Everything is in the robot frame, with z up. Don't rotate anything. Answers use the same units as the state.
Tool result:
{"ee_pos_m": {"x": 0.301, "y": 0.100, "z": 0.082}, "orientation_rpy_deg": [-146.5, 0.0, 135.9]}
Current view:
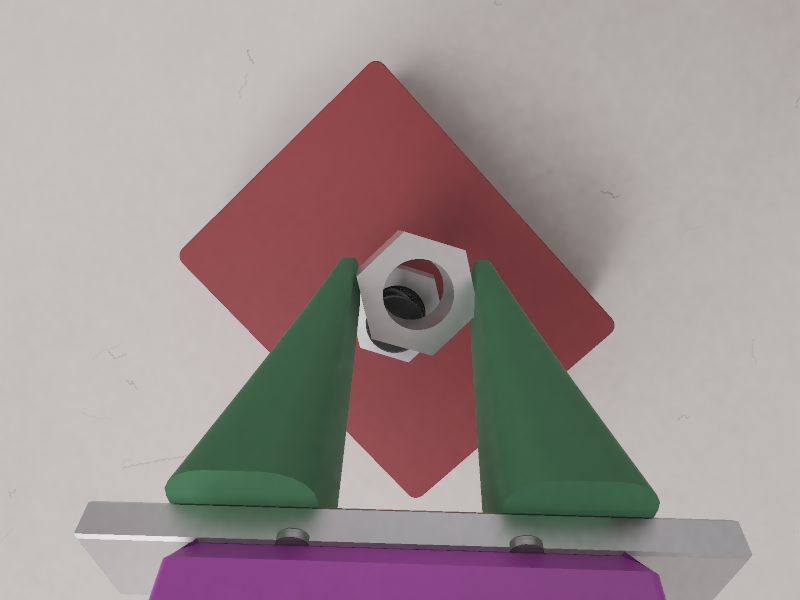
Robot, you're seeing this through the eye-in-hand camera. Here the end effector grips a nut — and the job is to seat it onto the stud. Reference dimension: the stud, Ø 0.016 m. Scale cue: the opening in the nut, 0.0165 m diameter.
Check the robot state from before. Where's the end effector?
{"x": 0.301, "y": 0.100, "z": 0.082}
